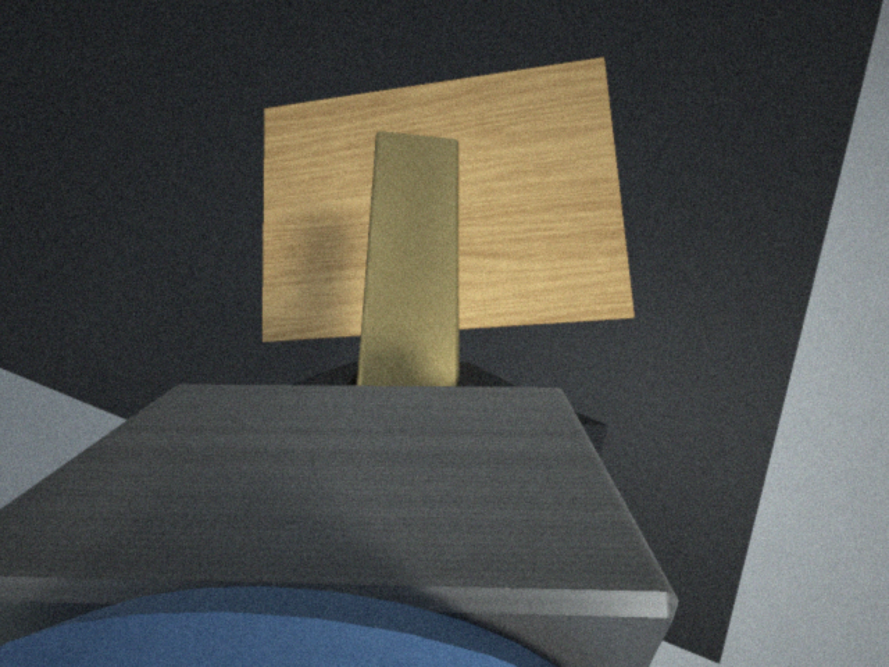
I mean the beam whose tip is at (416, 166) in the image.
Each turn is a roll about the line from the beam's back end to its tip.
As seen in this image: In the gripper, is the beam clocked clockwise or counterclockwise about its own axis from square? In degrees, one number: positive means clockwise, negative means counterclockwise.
8

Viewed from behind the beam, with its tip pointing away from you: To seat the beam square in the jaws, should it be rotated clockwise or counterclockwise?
counterclockwise

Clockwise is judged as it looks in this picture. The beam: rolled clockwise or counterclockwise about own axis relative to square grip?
clockwise
